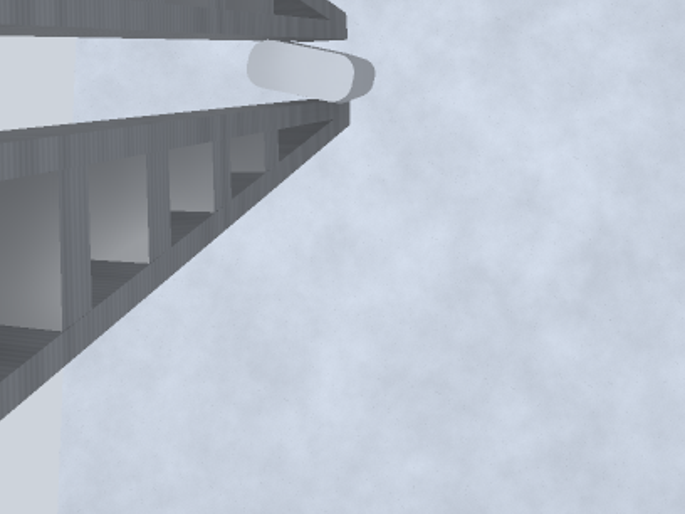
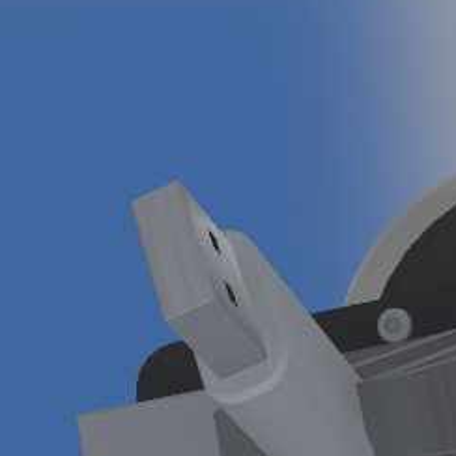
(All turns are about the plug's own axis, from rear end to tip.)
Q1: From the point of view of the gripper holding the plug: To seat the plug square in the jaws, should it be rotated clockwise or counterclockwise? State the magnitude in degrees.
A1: counterclockwise, 14°
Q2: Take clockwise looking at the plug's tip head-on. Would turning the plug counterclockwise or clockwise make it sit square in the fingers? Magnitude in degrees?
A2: clockwise, 14°
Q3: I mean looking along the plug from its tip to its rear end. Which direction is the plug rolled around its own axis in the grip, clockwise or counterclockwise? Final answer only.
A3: counterclockwise
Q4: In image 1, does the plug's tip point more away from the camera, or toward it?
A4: away
